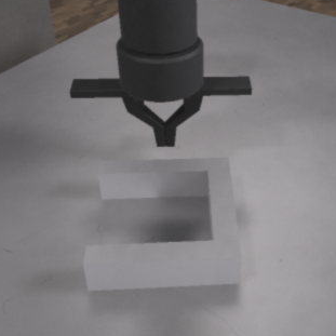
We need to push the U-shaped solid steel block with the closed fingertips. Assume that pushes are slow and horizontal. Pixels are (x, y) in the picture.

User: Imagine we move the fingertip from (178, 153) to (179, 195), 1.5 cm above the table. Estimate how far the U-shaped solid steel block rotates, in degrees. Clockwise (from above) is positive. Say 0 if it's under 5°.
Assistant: 0

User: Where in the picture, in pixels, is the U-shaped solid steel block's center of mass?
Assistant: (181, 217)

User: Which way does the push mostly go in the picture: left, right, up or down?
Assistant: down
